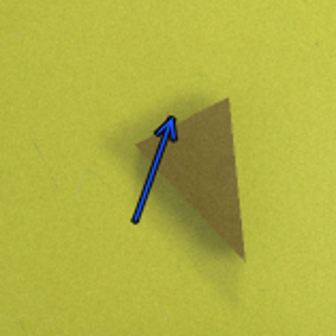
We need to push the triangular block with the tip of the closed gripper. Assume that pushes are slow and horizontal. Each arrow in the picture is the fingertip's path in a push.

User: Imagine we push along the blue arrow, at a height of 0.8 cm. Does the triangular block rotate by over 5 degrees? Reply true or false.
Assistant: true
